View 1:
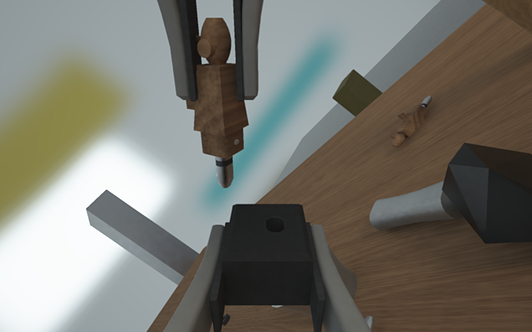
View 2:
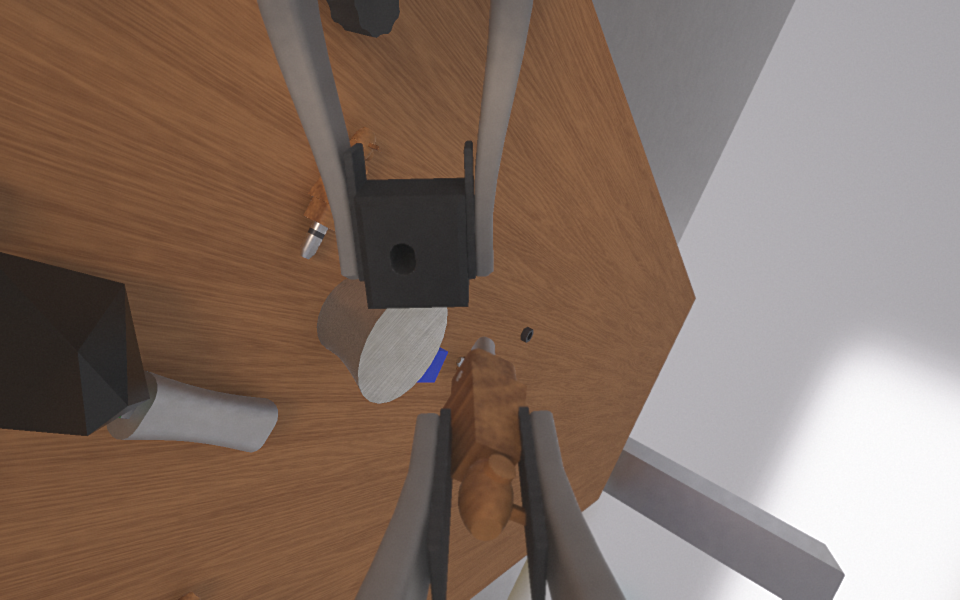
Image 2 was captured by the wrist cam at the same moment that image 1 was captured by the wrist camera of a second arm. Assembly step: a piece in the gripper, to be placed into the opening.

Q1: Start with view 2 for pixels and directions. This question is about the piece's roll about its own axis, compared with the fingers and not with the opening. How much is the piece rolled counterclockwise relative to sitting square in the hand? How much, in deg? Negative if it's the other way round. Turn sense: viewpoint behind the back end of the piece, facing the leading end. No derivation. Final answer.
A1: -29
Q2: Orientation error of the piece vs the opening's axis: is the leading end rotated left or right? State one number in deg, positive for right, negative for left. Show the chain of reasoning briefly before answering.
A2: Leading end at [482, 343]
50 mm back along its center line: [485, 470]
If it were straight, that would be at [485, 470]
The difference has a component of 0.0 px right
At about 4.97 px/mm, that's 0.0 / 4.97 = 0.0 mm
Its back end leans asin(0.0 / 50) = 0° that way
=> 0
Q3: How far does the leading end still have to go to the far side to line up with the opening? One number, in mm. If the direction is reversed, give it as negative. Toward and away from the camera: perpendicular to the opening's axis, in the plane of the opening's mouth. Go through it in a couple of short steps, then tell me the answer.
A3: View 2: leading end at [482, 343], opening at [402, 259]
View 1: leading end at [226, 185], opening at [275, 224]
Let g be the gap along the axis, d the offset away from view 2's camera, and s the offset to the right in view 2
s ≈ 24.5 mm
In view 2 it looks 15.2 mm out along the axis: 0.39 g + 0.9 d - 0.2 s = 15.2
In view 1 it looks 15.9 mm out along the axis: 0.81 g + 0.58 d + 0.08 s = 15.9
Solving: g = 1.8 mm, d = 21.6 mm
=> -21.6
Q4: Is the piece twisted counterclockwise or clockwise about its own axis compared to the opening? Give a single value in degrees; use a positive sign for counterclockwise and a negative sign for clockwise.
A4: -29
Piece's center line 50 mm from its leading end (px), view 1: [217, 63]
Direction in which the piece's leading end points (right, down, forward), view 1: [0.00, 0.90, 0.43]
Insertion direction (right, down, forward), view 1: [0.00, 0.90, 0.43]
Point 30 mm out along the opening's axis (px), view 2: [385, 310]
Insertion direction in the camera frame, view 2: [-0.01, -0.44, 0.90]
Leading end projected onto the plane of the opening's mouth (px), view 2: [482, 340]
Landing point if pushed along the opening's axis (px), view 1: [226, 189]
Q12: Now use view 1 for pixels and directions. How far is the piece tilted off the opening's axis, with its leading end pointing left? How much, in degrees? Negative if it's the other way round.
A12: 0
